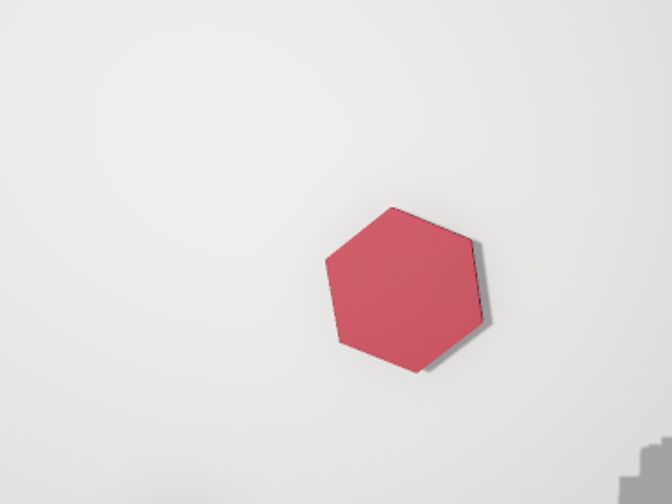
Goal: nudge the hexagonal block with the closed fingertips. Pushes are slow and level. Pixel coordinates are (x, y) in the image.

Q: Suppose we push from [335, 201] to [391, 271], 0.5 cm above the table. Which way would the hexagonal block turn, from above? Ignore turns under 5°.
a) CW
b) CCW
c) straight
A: c
